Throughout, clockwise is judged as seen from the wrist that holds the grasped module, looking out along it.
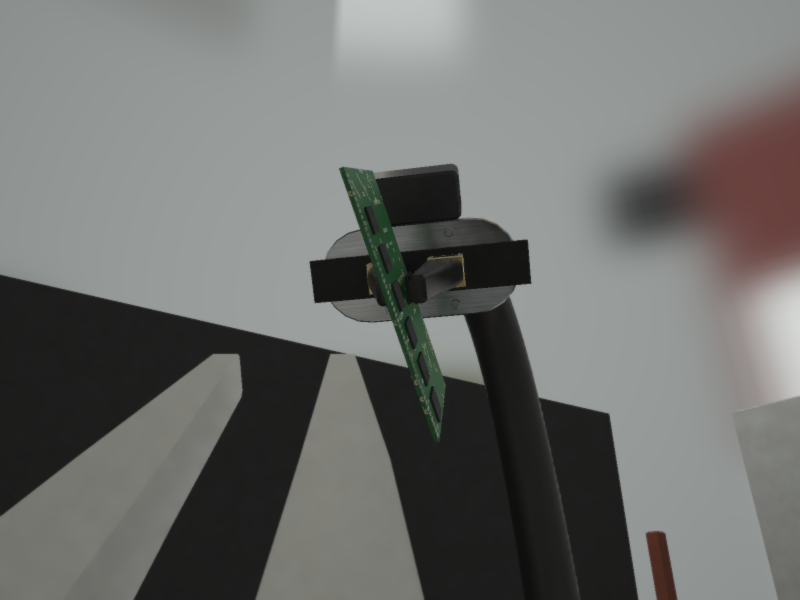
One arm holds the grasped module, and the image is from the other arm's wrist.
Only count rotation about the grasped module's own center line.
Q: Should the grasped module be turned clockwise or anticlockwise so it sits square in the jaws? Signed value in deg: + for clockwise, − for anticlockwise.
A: -13
